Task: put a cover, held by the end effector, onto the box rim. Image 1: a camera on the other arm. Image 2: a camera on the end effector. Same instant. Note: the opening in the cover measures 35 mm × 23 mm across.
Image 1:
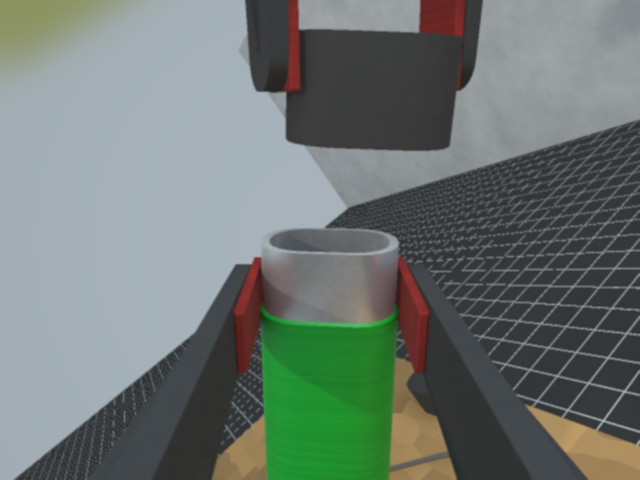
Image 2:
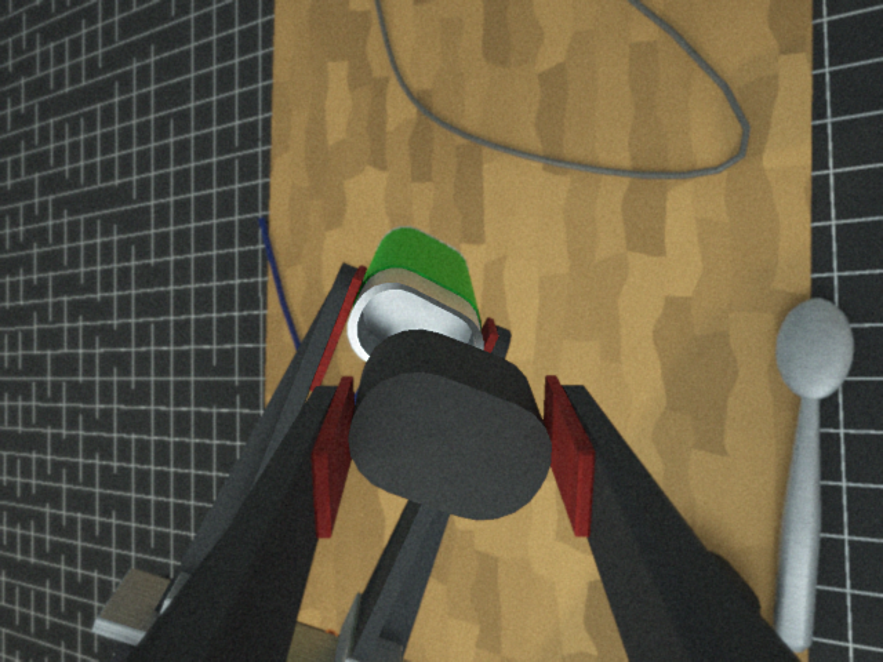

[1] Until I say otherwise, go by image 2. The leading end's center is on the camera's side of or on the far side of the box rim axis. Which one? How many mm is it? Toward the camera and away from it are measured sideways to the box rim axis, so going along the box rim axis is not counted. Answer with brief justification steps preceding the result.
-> Image 2: leading end at [446, 396], box rim at [416, 339]
Image 1: leading end at [366, 141], box rim at [329, 240]
Let g be the gap along the axis, d the offset away from image 2's camera, and s the offset to the right in image 2
s ≈ 7.0 mm
In image 2 it looks 11.7 mm out along the axis: 0.31 g + 0.95 d - 0.07 s = 11.7
In image 1 it looks 23.0 mm out along the axis: 0.96 g - 0.27 d + 0.12 s = 23.0
Solving: g = 24.4 mm, d = 4.9 mm
Final answer: 4.9 mm to the far side

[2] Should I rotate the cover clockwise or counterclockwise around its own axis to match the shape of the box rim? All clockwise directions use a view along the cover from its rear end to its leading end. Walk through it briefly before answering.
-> Across its leading end, its midline runs from [364, 365] to [525, 425]
Matched to the box rim, that would run from [367, 358] to [521, 431]
So it's rolled about 5° counterclockwise
Final answer: clockwise

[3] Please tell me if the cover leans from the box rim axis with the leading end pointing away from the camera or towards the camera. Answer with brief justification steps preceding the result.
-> If it were straight, the cover would be seen about 23° from end-on
It's seen about 25° from end-on
Its rear end leans 25 - 23 = 2° away from the camera, so its leading end points towards the camera
Final answer: towards

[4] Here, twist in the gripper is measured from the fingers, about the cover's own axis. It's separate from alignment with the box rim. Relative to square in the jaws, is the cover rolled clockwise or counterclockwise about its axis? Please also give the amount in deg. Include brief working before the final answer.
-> Across its leading end, its midline runs from [364, 365] to [525, 425]
Square in the fingers, that would run from [358, 397] to [533, 394]
So it's rolled about 23° clockwise
Final answer: 23° clockwise
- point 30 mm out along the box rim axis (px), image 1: [330, 117]
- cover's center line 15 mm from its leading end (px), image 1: [371, 73]
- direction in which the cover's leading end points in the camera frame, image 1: [-0.04, 0.94, 0.33]
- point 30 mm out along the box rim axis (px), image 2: [413, 383]
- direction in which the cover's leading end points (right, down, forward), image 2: [-0.03, -0.34, 0.94]
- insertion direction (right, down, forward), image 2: [-0.01, -0.29, 0.96]
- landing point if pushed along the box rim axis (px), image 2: [444, 358]
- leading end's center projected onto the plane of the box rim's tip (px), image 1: [363, 242]
